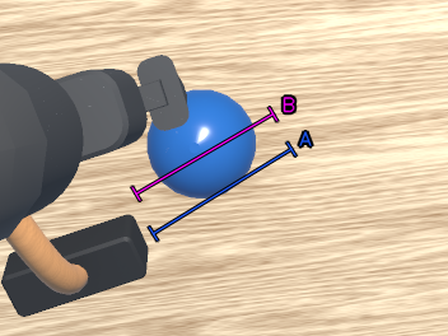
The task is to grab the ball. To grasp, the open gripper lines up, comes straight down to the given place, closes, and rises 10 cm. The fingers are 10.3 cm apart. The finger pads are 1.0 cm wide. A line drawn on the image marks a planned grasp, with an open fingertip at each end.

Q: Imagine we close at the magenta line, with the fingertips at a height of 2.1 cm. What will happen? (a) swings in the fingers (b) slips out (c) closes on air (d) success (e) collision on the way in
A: d
